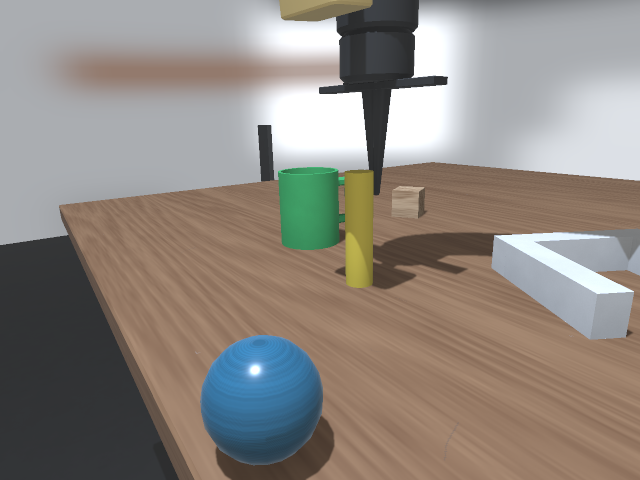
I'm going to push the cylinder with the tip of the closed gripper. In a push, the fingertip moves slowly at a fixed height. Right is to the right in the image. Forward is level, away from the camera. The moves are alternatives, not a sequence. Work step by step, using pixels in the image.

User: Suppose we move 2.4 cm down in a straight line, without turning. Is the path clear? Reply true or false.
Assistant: Path of the gripper's tip: (375, 194) to (375, 220)
Height above the table: 7.4 cm to 5.0 cm
Nothing is in the way.
Answer: true

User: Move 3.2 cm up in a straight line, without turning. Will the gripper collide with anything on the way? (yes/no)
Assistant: Path of the gripper's tip: (375, 194) to (375, 158)
Height above the table: 7.4 cm to 10.6 cm
Nothing is in the way.
Answer: no

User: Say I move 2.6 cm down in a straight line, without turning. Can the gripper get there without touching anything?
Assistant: Path of the gripper's tip: (375, 194) to (375, 222)
Height above the table: 7.4 cm to 4.9 cm
Nothing is in the way.
Answer: Yes.
